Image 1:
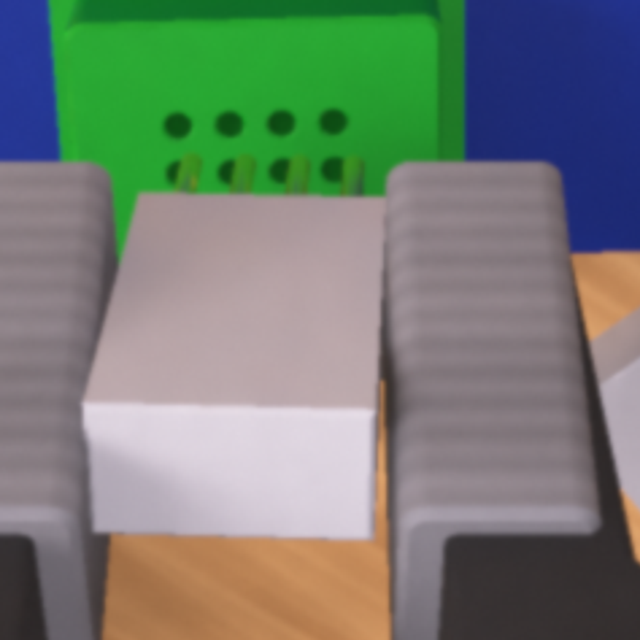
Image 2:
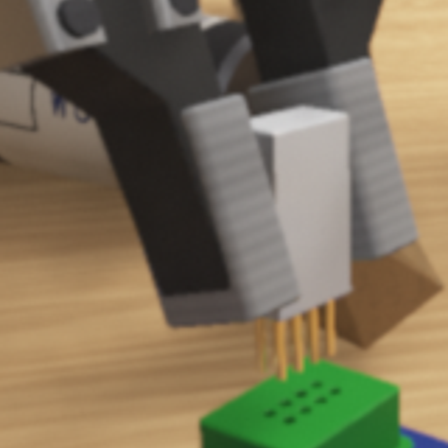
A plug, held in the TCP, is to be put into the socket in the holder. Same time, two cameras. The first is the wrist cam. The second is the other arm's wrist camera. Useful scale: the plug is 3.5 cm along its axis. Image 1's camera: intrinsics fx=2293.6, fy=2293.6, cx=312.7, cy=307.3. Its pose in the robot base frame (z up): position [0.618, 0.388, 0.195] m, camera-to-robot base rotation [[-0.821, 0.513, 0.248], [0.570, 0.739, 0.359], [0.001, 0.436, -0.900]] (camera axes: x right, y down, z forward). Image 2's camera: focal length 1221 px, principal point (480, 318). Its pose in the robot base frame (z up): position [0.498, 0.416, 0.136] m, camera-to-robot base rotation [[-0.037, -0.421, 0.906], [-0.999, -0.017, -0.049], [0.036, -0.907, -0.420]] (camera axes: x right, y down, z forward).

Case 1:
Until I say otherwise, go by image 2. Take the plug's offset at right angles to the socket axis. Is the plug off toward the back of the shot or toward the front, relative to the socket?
Toward the front
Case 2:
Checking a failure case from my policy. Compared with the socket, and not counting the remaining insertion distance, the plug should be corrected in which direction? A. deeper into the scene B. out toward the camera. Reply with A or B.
A
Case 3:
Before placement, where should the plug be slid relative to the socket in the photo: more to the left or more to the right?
It should be slid more to the right.
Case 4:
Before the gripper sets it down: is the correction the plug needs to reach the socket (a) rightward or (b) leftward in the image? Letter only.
a
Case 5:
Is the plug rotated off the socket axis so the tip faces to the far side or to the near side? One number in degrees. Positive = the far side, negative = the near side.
-4
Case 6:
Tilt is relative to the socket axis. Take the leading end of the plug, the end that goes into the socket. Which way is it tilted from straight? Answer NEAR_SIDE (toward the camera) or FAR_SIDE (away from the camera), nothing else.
NEAR_SIDE
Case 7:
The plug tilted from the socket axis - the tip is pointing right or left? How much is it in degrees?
0°
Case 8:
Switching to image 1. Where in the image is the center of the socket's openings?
(257, 149)
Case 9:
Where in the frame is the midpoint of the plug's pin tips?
(273, 188)
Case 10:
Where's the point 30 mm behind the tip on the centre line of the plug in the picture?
(237, 427)
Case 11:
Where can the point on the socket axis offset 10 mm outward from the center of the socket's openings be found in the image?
(253, 208)
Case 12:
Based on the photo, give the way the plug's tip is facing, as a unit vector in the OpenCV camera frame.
[0.05, -0.47, 0.88]
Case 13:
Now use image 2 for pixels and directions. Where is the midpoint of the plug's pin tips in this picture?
(296, 362)
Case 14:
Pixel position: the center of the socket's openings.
(302, 401)
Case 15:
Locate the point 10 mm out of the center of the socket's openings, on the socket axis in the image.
(300, 339)
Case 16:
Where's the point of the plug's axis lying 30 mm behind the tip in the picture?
(290, 154)
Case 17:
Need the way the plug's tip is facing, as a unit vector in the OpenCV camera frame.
[-0.03, 0.93, 0.36]
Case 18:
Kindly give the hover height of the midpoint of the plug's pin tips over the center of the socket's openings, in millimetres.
6.8 mm
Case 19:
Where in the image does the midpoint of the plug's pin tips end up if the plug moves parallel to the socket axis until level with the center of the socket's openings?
(297, 404)
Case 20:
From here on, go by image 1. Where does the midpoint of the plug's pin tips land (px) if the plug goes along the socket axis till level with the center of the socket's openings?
(274, 148)
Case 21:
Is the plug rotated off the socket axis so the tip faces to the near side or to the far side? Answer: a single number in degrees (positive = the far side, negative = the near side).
-3
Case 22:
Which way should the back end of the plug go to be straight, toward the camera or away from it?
Toward the camera, by 3°.
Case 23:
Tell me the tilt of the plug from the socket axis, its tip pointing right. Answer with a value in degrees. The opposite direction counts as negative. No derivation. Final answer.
+3
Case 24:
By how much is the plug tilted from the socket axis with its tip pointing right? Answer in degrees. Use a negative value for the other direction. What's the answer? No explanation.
+3
